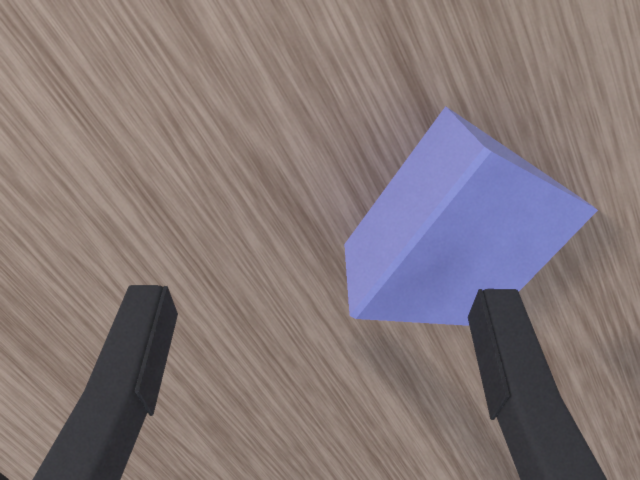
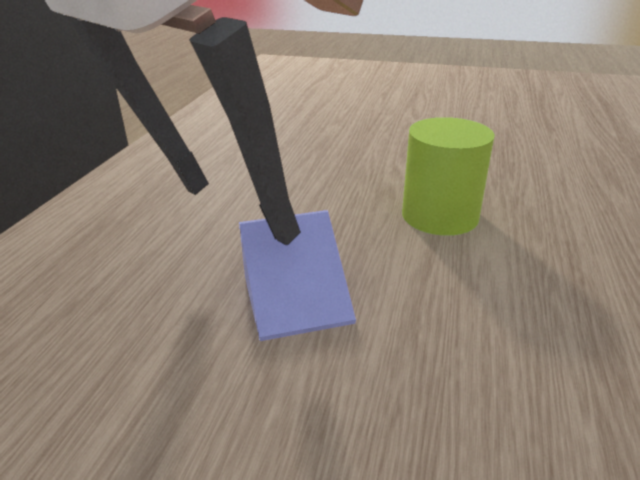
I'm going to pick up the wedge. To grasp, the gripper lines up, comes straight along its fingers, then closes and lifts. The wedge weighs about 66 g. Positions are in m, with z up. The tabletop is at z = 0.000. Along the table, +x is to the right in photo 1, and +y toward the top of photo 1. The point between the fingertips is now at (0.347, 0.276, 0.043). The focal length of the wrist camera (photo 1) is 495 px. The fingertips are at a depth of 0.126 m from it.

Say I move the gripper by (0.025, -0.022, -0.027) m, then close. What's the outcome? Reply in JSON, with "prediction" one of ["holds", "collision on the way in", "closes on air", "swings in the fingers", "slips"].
{"prediction": "slips"}

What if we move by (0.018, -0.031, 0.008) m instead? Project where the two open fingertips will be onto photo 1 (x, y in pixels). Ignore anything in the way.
(248, 413) and (532, 416)

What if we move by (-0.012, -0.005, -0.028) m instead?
(162, 261) and (408, 263)
